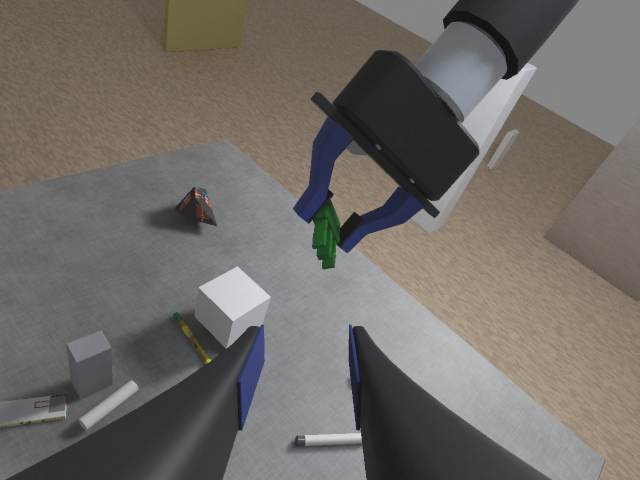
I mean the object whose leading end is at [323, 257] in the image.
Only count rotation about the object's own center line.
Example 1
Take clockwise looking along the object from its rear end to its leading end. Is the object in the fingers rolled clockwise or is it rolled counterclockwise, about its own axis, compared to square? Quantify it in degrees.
25 degrees counterclockwise
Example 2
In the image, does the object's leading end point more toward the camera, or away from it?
toward
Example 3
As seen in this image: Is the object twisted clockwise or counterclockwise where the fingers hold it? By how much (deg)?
25 degrees clockwise
